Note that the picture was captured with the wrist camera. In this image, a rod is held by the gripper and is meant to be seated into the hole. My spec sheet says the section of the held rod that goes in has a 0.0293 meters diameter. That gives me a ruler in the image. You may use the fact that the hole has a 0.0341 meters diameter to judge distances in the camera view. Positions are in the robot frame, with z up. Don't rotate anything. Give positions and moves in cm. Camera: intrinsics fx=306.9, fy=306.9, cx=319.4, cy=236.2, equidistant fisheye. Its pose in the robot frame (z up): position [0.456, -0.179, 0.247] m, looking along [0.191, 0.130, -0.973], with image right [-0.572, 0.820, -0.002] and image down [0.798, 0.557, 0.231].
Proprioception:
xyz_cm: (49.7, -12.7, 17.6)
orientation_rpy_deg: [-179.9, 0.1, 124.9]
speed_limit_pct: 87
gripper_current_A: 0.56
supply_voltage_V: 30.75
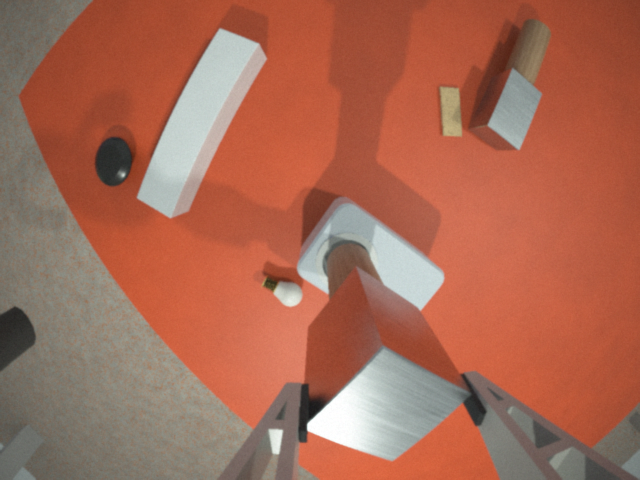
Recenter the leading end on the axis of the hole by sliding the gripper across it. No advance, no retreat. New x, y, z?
(49.9, -12.6, 17.6)
